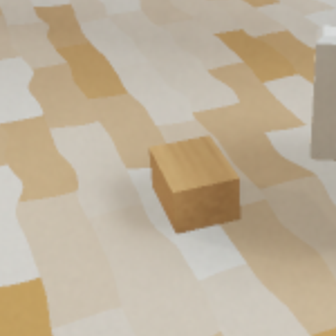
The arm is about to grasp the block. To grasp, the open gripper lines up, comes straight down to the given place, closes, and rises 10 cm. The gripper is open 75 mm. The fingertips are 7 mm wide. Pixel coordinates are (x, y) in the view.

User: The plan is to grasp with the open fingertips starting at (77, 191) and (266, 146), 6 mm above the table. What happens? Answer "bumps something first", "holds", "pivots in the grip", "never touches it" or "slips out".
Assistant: holds
